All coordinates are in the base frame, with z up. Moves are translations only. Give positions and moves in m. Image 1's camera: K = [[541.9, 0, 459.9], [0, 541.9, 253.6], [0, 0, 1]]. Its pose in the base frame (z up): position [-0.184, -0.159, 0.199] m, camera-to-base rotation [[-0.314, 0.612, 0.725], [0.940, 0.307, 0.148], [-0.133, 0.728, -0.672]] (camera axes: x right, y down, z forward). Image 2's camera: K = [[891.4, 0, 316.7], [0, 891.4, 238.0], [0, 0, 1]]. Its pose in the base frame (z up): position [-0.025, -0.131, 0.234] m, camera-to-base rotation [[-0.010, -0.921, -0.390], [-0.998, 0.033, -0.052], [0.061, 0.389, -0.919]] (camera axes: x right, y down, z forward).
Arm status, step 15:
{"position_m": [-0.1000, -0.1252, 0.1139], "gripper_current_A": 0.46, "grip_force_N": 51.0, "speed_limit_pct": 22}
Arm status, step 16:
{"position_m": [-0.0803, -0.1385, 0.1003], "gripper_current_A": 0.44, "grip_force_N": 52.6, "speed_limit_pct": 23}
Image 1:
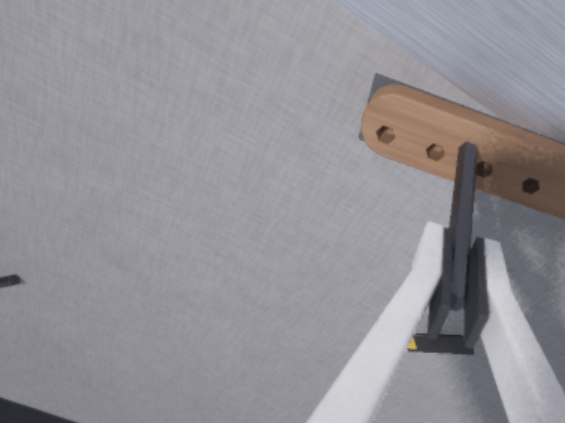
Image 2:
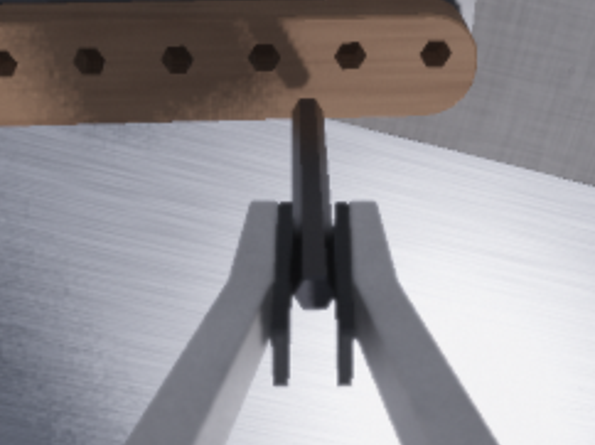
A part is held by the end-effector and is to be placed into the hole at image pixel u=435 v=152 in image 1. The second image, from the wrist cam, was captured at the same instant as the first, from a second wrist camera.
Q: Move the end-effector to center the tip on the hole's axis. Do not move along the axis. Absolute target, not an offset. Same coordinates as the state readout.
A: [-0.0718, -0.1481, 0.1022]
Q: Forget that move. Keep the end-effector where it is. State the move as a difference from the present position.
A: [0.0000, 0.0000, 0.0000]
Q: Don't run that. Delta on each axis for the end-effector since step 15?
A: [0.0197, -0.0133, -0.0136]
